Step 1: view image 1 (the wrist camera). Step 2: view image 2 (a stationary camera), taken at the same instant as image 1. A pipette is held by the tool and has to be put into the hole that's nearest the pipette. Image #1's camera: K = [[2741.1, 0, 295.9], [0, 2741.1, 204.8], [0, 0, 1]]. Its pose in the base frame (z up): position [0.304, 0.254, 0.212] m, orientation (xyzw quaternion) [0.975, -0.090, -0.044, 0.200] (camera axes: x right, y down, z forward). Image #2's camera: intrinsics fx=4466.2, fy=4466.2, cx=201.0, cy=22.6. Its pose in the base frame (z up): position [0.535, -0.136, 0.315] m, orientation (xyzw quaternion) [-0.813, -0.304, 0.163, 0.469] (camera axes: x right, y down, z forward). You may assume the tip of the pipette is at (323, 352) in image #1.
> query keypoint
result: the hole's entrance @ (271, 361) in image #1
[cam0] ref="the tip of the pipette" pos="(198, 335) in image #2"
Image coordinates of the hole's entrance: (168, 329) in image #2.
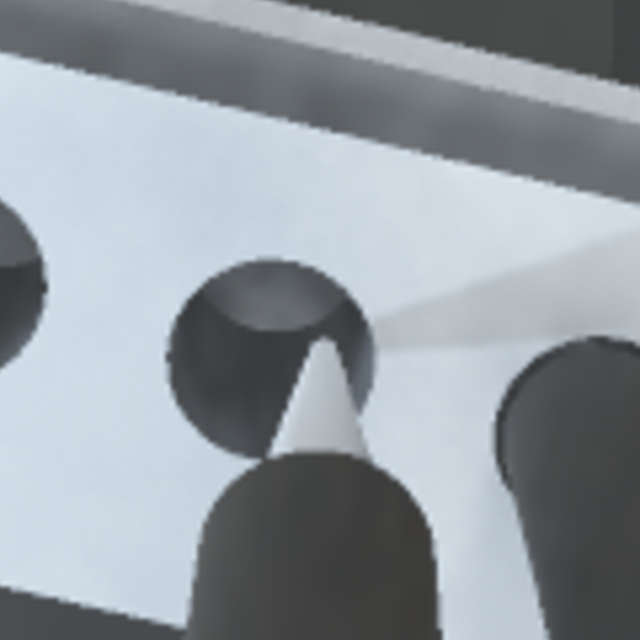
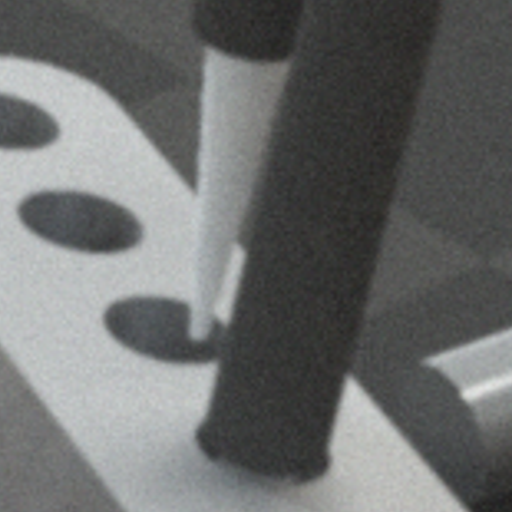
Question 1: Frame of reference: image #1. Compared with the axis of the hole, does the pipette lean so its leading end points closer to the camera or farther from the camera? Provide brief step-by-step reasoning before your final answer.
Leading end at (323, 352)
30 mm back along its center line: (318, 512)
If it were straight, that would be at (327, 484)
The difference has a component of 28.5 px farther from the camera
At about 16.27 px/mm, that's 28.5 / 16.27 = 1.8 mm
Its back end leans asin(1.8 / 30) = 3° that way, so its leading end points closer to the camera
So: Closer
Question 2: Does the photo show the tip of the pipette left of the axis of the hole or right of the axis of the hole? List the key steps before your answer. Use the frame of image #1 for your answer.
Leading end at (323, 352), hole at (271, 361)
Gap along the axis ≈ 1.1 mm
Pushed straight in, it lands at (323, 347)
Its miss has a component of 52.2 px right
Scale that way ≈ 14.31 px/mm
Offset = 52.2 / 14.31 = 3.6 mm
So: Right
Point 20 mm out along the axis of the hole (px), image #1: (267, 444)
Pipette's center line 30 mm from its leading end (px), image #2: (241, 92)
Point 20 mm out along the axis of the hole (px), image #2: (206, 169)
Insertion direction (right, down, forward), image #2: [-0.21, 0.88, 0.42]
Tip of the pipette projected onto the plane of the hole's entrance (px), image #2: (196, 345)
